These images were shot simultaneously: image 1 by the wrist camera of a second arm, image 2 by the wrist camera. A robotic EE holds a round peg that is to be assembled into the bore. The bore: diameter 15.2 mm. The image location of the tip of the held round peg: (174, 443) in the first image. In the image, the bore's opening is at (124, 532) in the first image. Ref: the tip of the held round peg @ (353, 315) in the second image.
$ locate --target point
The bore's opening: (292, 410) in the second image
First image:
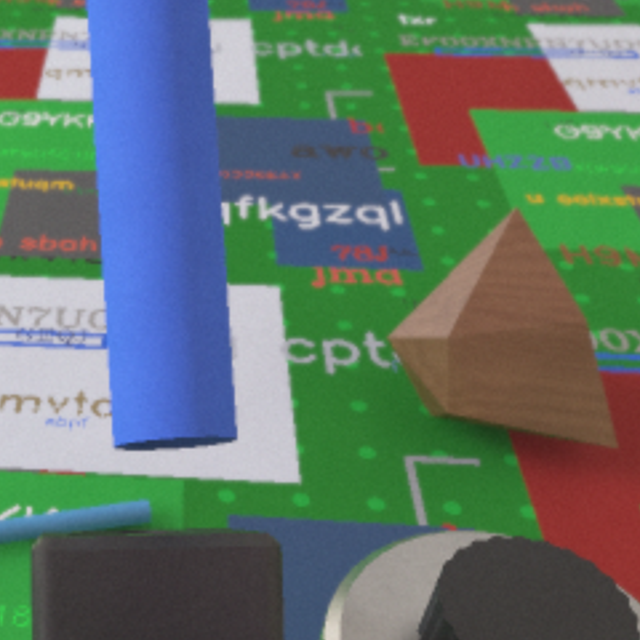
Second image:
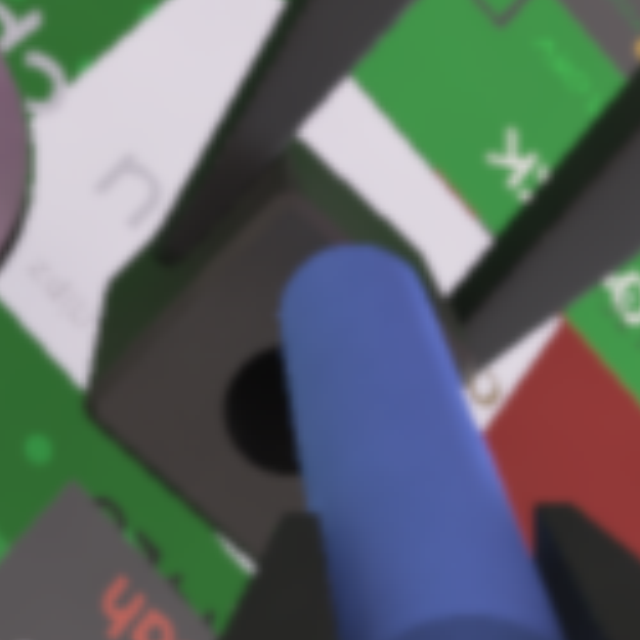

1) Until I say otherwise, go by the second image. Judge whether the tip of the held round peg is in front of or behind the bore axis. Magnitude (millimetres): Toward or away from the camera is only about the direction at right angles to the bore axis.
In front, 12.1 mm
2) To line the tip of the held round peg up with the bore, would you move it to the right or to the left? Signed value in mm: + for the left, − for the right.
8.4
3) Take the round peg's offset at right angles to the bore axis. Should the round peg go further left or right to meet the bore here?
left
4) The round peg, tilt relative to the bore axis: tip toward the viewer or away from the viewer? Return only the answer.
Toward
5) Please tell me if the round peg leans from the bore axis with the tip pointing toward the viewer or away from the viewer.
Toward
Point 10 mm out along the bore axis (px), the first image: (122, 458)
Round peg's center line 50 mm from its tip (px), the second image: (409, 519)
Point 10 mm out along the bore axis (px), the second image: (297, 441)
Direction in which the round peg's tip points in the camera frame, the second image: [-0.02, -0.25, 0.97]
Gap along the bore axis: 10.9 mm
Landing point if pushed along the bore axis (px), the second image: (345, 288)
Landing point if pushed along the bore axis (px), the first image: (177, 534)
